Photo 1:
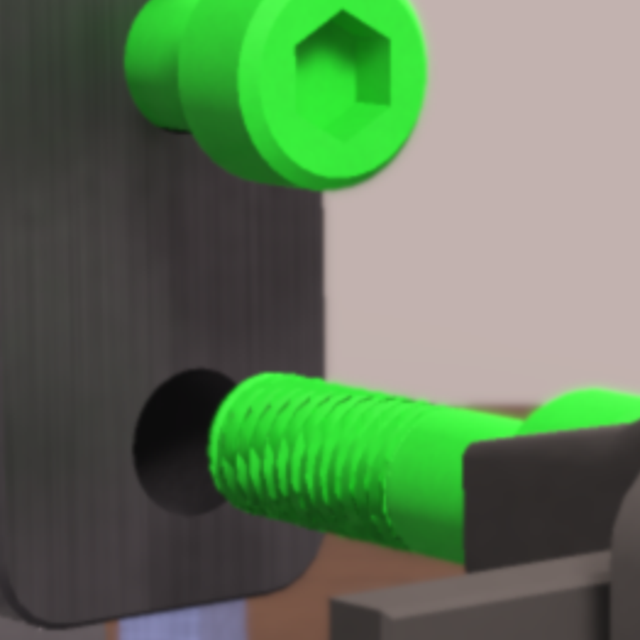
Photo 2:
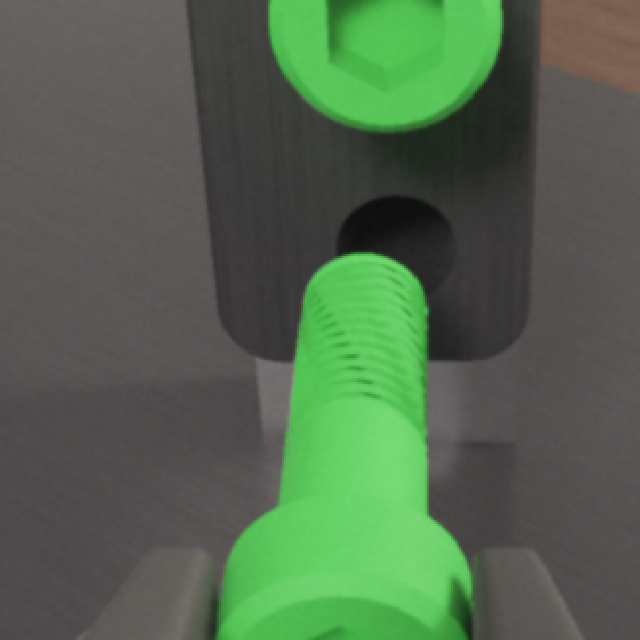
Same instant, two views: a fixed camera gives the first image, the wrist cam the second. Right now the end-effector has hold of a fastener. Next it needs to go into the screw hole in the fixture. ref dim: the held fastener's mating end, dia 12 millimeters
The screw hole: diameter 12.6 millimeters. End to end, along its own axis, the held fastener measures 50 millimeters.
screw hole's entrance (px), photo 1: (195, 442)
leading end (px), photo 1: (265, 443)
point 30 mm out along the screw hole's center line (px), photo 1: (410, 490)
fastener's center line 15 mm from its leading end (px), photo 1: (376, 467)
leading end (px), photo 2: (364, 305)
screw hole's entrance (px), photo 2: (396, 249)
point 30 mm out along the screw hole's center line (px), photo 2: (391, 419)
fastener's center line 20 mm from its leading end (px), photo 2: (357, 429)
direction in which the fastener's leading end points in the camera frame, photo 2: [-0.01, -0.62, 0.78]
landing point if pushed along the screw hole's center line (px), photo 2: (368, 232)
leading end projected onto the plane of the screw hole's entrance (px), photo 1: (166, 421)

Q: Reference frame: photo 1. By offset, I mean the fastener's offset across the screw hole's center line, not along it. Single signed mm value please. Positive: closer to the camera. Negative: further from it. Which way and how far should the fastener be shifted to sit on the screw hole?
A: -3.3

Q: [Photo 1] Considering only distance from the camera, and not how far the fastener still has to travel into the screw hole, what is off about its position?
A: It is too close to the camera

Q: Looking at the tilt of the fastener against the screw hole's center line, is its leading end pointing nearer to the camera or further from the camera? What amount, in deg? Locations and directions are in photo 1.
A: 0 deg

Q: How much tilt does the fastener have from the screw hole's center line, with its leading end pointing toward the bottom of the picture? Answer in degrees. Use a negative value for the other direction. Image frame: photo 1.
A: 0
